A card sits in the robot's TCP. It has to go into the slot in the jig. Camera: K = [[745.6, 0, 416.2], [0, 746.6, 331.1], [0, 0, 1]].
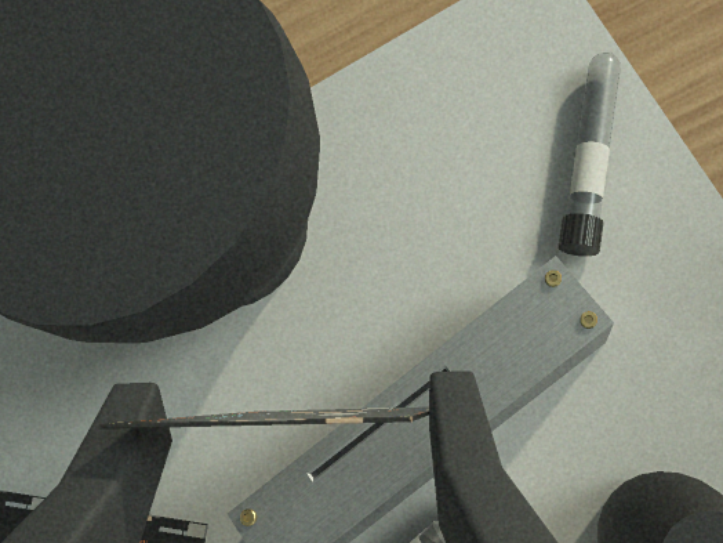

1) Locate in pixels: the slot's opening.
(378, 423)
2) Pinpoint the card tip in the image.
(348, 410)
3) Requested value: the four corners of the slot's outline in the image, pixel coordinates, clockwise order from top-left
(310, 472), (443, 368), (447, 373), (314, 477)
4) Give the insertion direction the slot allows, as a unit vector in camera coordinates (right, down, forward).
[0.17, 0.19, 0.97]
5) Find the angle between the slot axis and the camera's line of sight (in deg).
13°
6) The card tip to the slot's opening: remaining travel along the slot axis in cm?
Unclear from nearly end-on: probably 1.90 to 4.40 cm. A look from the side would settle it.
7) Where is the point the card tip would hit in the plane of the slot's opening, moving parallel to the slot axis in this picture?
(372, 418)
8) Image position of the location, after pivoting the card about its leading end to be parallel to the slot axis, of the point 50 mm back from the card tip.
(288, 390)
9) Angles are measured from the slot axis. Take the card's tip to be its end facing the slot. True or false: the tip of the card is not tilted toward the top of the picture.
False
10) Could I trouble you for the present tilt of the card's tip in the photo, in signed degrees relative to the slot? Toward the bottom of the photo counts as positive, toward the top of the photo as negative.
-6°
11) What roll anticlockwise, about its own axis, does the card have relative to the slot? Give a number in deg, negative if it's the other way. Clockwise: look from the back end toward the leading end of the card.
-36
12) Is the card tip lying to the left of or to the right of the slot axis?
left
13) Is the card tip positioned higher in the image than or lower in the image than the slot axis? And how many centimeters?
higher, 0.16 cm
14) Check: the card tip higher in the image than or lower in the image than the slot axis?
higher
